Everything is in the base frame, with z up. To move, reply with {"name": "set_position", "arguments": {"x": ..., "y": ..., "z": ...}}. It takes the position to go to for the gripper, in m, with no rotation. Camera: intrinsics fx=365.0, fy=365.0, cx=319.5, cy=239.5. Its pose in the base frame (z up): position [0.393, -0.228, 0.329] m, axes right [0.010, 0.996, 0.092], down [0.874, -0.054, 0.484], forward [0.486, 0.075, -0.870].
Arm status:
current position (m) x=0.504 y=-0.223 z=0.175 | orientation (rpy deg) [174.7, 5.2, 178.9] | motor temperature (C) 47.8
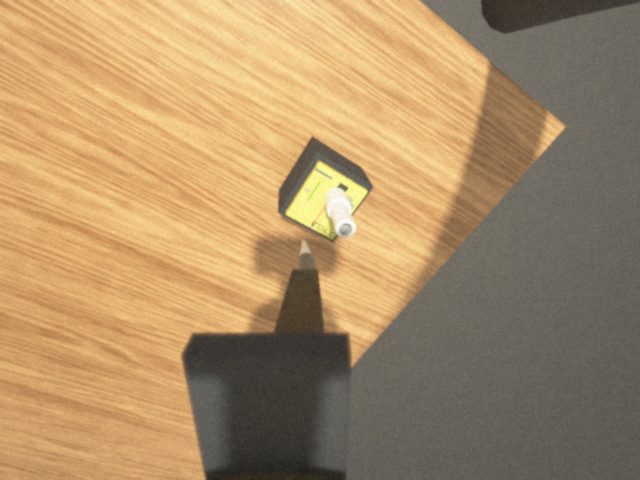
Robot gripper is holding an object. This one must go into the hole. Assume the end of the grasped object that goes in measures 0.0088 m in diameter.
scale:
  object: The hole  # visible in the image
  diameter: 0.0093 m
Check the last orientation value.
[174.7, 5.2, 178.9]
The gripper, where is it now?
x=0.504 y=-0.223 z=0.175
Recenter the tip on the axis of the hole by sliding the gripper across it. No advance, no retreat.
{"name": "set_position", "arguments": {"x": 0.497, "y": -0.194, "z": 0.175}}
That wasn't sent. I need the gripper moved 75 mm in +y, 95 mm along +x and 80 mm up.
{"name": "set_position", "arguments": {"x": 0.599, "y": -0.148, "z": 0.255}}
